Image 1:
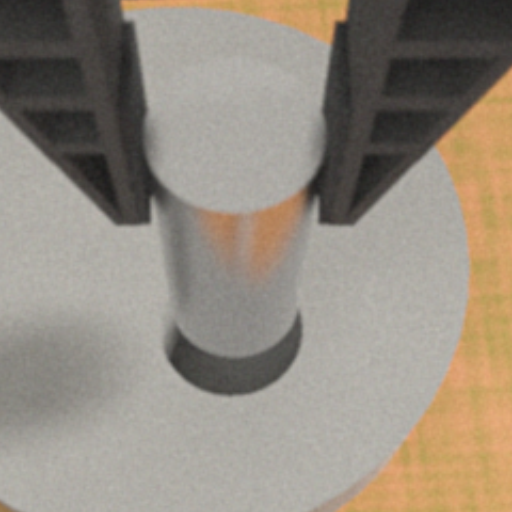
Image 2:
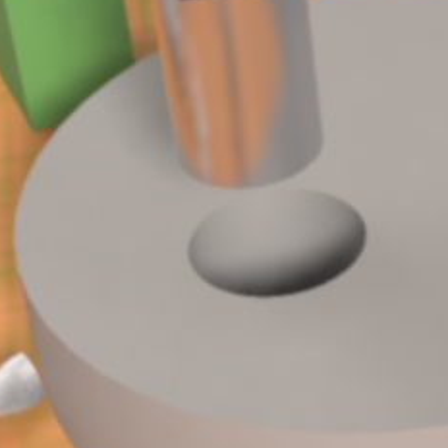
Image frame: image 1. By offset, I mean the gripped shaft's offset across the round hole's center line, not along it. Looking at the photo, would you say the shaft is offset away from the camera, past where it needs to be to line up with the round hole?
No
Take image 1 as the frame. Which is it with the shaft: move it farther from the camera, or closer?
Move it farther from the camera, 2.0 mm.
